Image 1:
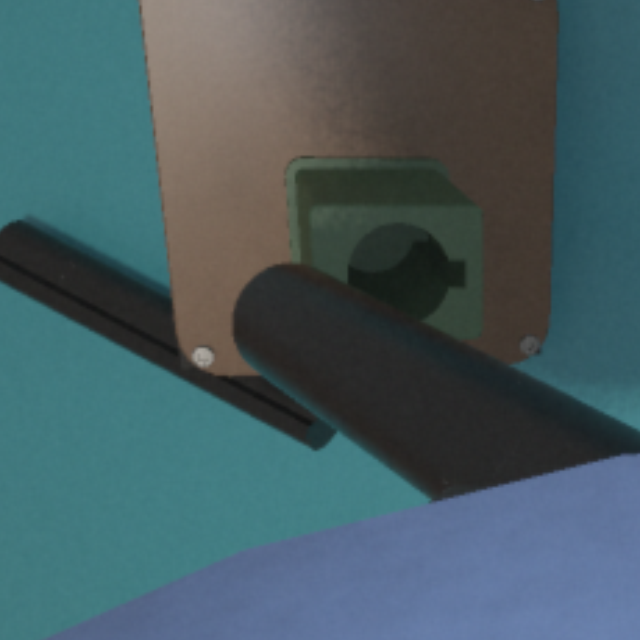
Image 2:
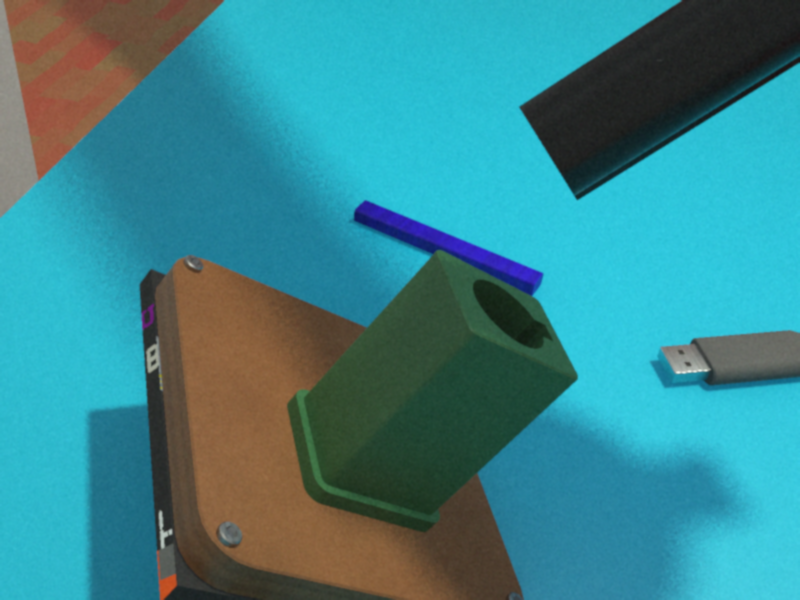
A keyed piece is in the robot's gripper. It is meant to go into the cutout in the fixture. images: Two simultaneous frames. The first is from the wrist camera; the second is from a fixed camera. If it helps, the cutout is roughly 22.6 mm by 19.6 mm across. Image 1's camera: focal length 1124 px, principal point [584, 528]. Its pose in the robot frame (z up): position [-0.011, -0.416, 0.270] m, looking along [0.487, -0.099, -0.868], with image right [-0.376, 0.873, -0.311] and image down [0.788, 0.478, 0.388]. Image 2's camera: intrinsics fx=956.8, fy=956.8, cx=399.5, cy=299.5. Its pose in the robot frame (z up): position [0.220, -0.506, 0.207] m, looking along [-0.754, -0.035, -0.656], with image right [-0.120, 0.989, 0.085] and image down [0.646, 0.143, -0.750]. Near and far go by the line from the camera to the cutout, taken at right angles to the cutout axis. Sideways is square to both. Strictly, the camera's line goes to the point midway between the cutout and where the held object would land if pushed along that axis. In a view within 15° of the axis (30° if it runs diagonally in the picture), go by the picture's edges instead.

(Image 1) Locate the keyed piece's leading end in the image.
[290, 322]
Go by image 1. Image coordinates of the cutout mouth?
[399, 275]
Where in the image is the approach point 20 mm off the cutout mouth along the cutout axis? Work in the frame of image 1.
[414, 300]
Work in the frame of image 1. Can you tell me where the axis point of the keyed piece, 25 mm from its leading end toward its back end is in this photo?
[358, 364]
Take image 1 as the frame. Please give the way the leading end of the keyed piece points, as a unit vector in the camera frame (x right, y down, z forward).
[-0.58, -0.37, 0.73]
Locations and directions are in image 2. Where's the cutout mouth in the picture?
[508, 313]
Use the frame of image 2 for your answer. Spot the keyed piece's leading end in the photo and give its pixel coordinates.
[546, 151]
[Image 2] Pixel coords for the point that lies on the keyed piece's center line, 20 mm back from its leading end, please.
[643, 89]
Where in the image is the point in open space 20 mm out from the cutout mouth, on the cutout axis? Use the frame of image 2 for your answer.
[574, 246]
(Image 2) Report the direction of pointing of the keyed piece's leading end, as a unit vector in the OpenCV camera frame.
[-0.83, 0.52, 0.21]
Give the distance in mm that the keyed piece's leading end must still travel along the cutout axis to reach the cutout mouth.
33.2 mm
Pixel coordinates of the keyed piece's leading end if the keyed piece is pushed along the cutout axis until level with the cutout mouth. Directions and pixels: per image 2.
[432, 276]
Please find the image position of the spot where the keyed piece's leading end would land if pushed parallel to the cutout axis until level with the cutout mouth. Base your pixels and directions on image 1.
[282, 276]
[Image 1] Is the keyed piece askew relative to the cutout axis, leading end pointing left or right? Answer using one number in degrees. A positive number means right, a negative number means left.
-19
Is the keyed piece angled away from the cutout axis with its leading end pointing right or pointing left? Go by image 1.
Left
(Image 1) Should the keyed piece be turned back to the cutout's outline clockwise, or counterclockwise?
clockwise
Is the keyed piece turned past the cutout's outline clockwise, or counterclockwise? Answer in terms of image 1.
counterclockwise
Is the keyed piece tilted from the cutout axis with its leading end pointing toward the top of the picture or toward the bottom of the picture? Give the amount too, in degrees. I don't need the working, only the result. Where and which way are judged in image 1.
1 degree up
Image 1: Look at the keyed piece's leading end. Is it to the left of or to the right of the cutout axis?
Left
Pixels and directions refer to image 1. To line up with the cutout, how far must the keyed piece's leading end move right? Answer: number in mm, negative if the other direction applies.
21.6
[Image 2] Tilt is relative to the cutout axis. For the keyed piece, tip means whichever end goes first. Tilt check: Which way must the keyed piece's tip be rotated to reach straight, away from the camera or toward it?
The tip must be rotated 13° away from the camera.
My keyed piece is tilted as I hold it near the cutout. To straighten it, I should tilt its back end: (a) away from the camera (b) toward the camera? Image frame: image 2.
b
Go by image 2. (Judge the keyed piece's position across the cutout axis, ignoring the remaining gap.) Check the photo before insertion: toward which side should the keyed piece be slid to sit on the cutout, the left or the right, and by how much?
The right, 16.4 mm
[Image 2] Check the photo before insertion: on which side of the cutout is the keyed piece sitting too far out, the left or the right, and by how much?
The left, 16.4 mm
